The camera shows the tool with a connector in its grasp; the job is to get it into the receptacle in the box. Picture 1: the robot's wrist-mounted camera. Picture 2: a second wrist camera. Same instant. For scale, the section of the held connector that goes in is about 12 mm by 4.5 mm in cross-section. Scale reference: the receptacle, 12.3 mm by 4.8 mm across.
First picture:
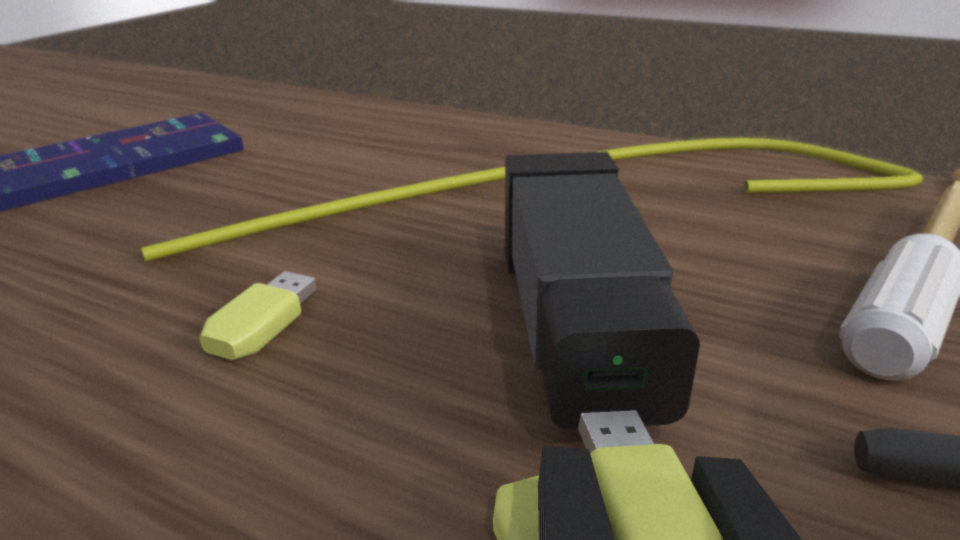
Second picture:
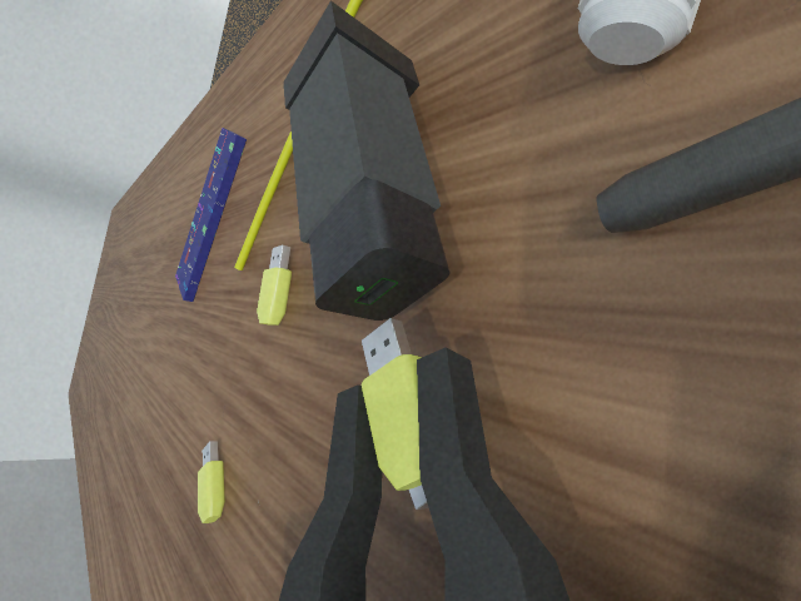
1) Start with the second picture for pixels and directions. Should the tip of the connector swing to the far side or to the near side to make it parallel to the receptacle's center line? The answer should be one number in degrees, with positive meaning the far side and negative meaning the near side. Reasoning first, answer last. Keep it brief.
Tip at (381,330)
30 mm back along its center line: (410,440)
If it were straight, that would be at (401,445)
The difference has a component of 1.8 px to the near side
At about 0.77 px/mm, that's 1.8 / 0.77 = 2.3 mm
Its back end leans asin(2.3 / 30) = 4° that way, so its tip points to the far side
Answer: -4

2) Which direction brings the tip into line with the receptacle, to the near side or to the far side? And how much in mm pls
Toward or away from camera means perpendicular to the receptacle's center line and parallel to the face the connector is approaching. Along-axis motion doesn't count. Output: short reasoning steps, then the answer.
The second picture: tip at (381,330), receptacle at (375,292)
The first picture: tip at (606,419), receptacle at (615,378)
Let g be the gap along the axis, d the offset away from the second picture's camera, and s the offset to the right in the second picture
s ≈ -0.4 mm
In the second picture it looks 10.4 mm out along the axis: 0.87 g + 0.5 d = 10.4
In the first picture it looks -4.4 mm across the axis (right is positive): -0.93 d + 0.38 s = -4.4
Solving: g = 9.3 mm, d = 4.6 mm
Answer: 4.6 mm to the near side

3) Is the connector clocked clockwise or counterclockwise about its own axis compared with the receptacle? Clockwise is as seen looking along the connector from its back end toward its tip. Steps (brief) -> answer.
Across its tip, its midline runs from (367,341) to (396,319)
Matched to the receptacle, that would run from (368,341) to (394,318)
So it's rolled about 6° clockwise
Answer: Clockwise
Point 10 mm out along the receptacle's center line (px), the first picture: (626,410)
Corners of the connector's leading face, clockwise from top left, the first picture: (580,412), (636,409), (632,426), (577,428)
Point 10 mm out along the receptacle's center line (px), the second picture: (381,325)
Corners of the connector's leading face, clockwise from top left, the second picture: (360,340), (390,317), (402,320), (373,343)
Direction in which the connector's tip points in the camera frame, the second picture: [-0.25, -0.81, 0.53]
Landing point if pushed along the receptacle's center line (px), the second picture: (376,300)
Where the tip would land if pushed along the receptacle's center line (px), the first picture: (597,389)

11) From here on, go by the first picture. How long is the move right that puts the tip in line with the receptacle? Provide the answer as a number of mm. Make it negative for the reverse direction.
4.3

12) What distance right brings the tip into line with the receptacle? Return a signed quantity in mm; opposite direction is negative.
4.3
